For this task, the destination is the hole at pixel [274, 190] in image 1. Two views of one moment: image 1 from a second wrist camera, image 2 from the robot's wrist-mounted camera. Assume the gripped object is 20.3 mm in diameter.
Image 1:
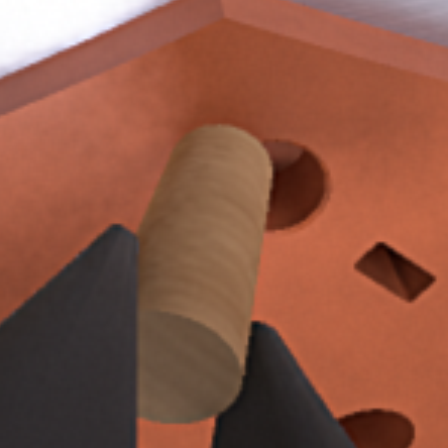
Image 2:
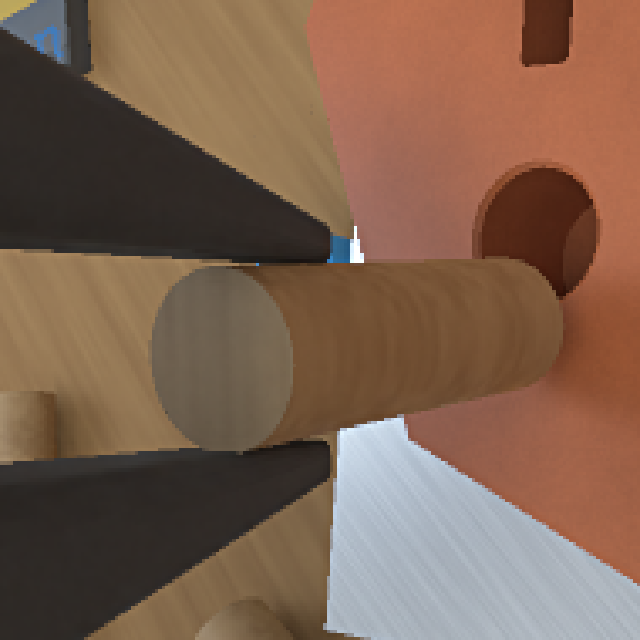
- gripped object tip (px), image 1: [219, 171]
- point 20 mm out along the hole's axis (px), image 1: [285, 242]
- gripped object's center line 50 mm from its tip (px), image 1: [176, 321]
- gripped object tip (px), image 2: [504, 324]
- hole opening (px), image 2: [533, 235]
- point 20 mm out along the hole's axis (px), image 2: [459, 214]
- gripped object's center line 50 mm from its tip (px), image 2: [288, 351]
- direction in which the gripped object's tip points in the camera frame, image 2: [0.46, -0.07, 0.88]
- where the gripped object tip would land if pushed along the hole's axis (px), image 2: [531, 329]
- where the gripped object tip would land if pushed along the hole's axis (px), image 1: [218, 153]

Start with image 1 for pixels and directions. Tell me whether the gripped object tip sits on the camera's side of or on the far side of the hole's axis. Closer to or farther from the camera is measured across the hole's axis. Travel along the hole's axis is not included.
camera's side

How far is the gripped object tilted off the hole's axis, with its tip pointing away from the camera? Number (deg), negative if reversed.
3.9

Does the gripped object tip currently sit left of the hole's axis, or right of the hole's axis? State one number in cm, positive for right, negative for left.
-1.01

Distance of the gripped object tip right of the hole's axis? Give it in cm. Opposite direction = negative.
-1.01

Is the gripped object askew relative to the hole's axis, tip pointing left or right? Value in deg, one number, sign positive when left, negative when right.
-8.9

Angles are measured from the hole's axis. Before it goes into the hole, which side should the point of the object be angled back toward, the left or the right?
It should be angled back toward the left.
